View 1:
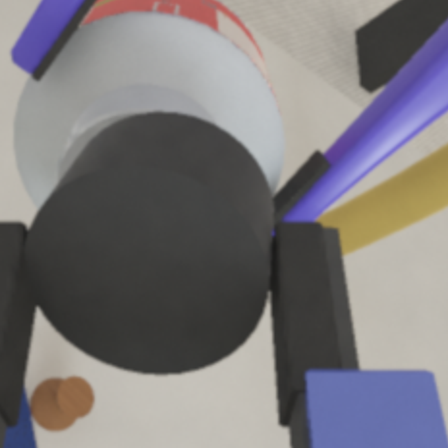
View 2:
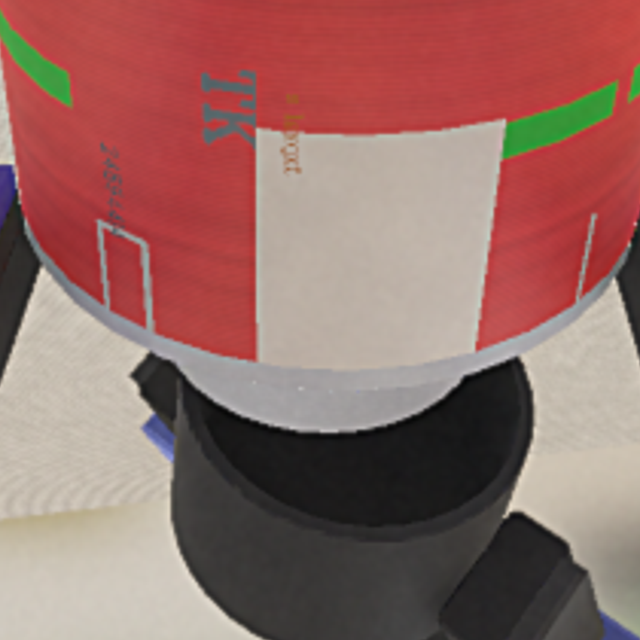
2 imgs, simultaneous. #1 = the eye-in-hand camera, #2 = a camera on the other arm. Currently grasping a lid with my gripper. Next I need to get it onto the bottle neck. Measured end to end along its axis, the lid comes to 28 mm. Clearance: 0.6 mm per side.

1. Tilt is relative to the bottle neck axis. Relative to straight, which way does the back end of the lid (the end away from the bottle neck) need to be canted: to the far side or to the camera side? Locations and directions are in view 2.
Camera side
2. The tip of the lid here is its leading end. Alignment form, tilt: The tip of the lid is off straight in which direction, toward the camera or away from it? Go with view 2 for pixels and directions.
The tip is off straight by 4° toward the camera.
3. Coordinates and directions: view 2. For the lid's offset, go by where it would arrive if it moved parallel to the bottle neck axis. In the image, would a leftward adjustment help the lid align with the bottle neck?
Yes
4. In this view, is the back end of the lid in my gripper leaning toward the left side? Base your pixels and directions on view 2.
Yes
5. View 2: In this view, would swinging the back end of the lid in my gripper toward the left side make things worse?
Yes
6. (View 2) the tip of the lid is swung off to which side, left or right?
right
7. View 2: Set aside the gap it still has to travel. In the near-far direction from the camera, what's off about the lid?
It's too near the camera.
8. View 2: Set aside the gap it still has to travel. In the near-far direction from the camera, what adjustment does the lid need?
Move it farther from the camera.
